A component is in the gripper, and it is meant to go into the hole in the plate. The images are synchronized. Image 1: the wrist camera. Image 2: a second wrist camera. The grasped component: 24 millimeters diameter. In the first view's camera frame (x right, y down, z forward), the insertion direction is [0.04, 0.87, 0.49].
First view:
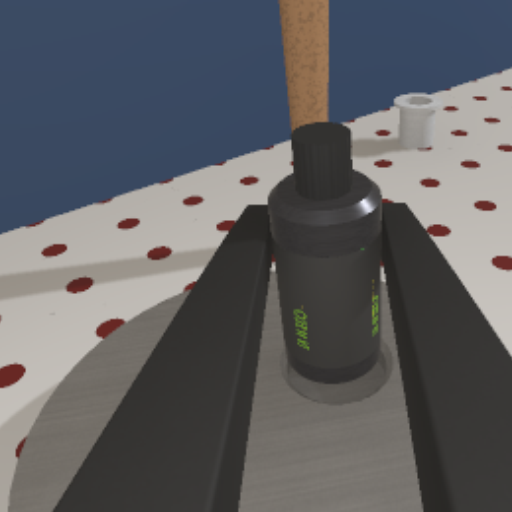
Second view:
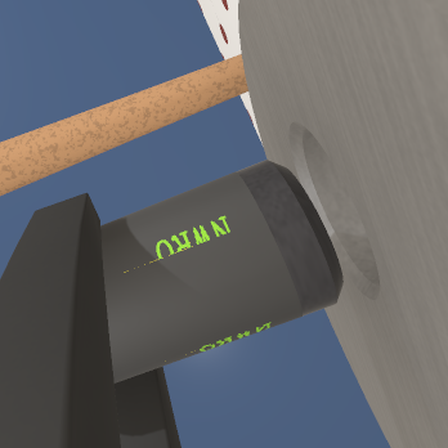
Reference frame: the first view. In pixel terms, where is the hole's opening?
(336, 359)

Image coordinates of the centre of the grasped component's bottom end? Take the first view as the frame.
(333, 352)

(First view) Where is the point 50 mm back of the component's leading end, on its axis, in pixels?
(323, 176)

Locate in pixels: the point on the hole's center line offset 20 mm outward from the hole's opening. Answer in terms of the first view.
(334, 298)

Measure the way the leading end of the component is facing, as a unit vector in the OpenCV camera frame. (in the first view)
[0.06, 0.86, 0.51]

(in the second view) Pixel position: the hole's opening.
(329, 207)

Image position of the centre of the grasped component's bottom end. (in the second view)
(309, 225)

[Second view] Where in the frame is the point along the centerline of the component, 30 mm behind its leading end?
(133, 291)

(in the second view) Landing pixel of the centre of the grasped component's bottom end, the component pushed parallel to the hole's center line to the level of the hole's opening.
(334, 216)

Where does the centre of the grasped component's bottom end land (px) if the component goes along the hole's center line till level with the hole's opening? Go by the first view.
(333, 364)

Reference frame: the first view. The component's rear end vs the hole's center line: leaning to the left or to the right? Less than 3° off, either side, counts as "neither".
neither

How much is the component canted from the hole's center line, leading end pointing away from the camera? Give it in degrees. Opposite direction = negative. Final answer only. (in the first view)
1

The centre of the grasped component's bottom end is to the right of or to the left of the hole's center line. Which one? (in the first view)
Left

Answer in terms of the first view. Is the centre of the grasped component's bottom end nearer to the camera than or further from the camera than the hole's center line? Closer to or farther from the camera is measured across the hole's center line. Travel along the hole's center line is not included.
Nearer
